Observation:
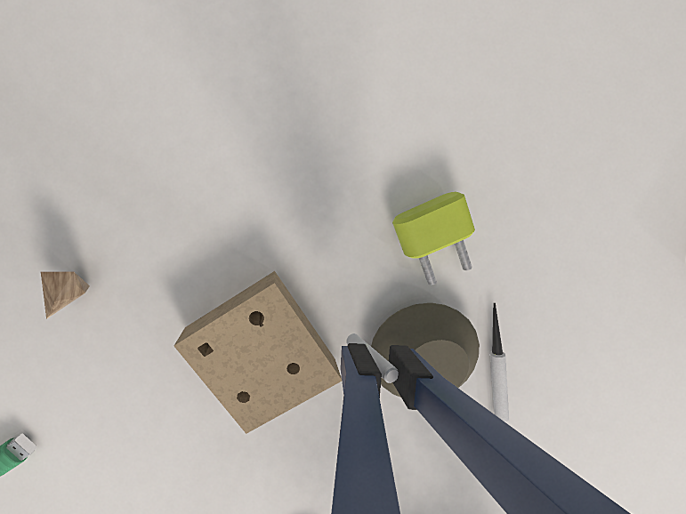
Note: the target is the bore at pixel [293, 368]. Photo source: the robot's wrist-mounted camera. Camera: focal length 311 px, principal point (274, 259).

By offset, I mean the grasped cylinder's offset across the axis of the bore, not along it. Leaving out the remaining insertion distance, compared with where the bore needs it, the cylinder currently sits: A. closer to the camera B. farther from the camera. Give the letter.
A

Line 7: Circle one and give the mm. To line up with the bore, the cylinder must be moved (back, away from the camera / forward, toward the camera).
Back, away from the camera, 14.5 mm

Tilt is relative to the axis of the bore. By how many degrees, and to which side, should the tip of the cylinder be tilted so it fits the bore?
16.0° to the right

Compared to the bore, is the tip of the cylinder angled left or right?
Left.

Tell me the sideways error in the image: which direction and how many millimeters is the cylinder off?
Right, 31.9 mm

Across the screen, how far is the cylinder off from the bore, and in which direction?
31.9 mm to the right

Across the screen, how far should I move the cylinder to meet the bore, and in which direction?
31.9 mm to the left
